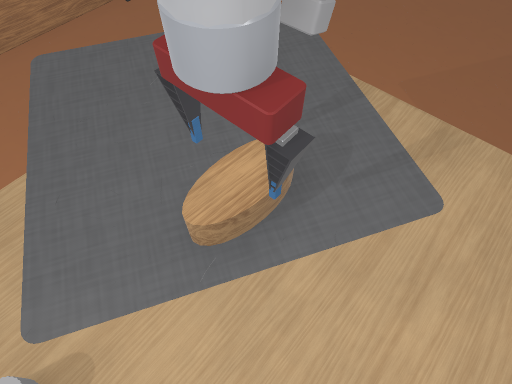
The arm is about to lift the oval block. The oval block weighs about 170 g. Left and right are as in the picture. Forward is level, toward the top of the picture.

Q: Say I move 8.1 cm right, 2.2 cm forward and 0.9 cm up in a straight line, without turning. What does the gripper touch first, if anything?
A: Nothing
